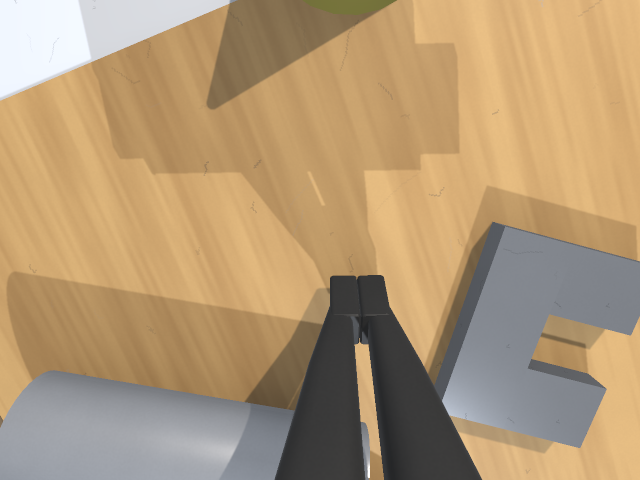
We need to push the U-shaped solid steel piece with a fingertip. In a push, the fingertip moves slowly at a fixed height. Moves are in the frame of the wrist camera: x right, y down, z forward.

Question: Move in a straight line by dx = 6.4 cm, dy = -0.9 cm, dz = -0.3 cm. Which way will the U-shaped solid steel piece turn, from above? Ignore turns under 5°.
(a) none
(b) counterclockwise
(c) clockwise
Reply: c
